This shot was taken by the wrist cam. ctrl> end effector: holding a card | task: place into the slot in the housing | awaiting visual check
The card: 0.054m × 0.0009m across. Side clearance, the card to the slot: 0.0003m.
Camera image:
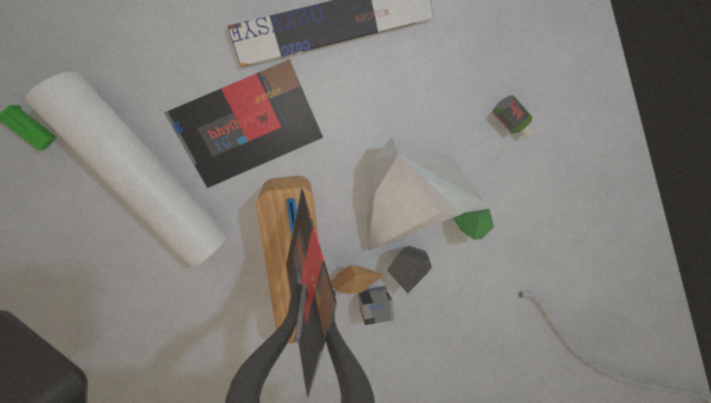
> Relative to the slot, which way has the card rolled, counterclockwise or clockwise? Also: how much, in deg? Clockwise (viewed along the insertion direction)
16° clockwise

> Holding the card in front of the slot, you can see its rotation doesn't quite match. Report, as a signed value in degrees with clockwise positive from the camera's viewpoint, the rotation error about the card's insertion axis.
+16 degrees

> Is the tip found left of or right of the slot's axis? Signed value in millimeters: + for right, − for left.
-1.6

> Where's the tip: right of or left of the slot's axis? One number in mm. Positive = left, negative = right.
1.6

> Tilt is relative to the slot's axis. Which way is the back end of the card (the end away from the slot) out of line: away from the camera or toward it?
Away from the camera

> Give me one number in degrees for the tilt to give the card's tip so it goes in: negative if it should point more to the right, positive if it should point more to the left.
-7°

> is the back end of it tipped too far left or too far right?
right

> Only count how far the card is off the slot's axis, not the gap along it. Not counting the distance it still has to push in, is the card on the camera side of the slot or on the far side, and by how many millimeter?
On the camera side, 13.2 mm.

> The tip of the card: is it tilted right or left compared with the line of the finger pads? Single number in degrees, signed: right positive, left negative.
-14
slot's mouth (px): (296,244)
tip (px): (293,228)
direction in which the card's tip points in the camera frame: [-0.27, -0.50, 0.82]
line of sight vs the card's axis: 35°
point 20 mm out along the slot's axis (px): (296,258)
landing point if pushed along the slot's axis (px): (293,224)
